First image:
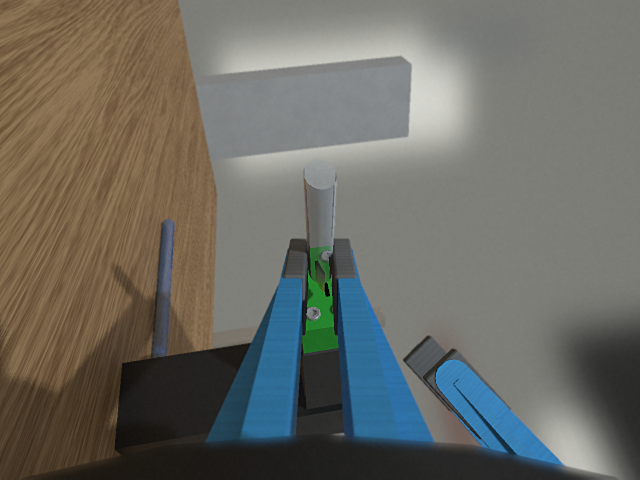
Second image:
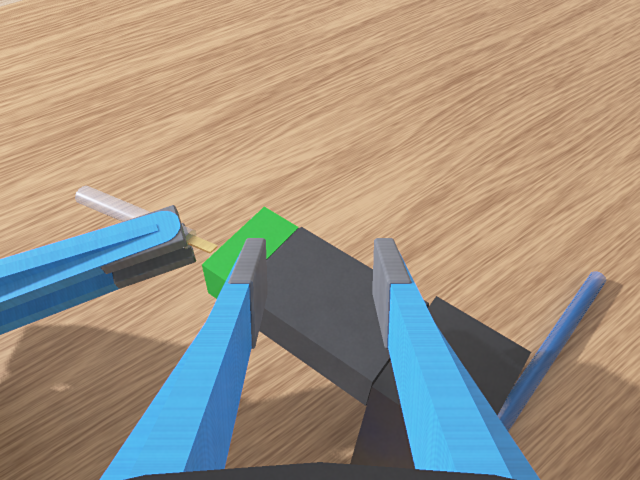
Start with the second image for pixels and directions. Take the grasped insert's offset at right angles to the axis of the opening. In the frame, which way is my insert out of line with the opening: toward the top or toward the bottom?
bottom
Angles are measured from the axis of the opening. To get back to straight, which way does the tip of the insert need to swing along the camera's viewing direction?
Toward the camera
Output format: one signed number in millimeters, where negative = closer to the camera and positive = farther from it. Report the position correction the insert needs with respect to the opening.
-1
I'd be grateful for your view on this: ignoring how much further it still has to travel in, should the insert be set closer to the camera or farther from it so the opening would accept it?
closer
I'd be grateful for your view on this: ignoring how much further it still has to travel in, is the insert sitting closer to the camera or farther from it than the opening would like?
farther
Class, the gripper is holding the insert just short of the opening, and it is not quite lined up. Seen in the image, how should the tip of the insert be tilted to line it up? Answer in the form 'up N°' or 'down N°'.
down 10°
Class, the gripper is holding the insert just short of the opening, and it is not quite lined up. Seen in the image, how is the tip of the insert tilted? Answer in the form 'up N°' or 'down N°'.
up 10°
